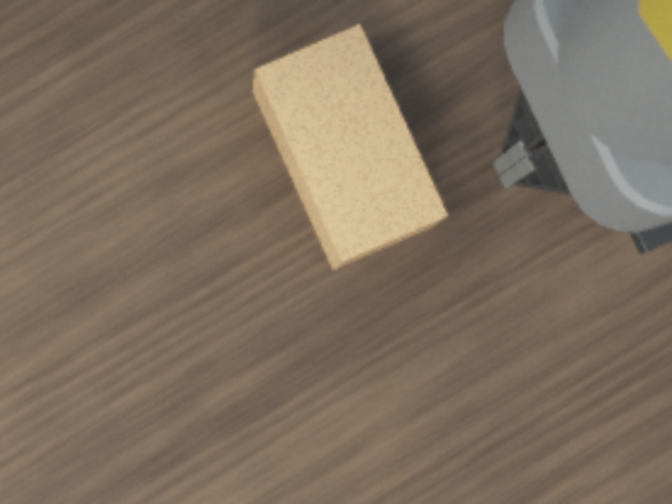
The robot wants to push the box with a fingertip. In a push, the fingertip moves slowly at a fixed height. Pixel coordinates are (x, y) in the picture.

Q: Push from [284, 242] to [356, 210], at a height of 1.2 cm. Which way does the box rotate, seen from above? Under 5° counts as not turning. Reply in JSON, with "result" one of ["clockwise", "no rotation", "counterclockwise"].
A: {"result": "counterclockwise"}
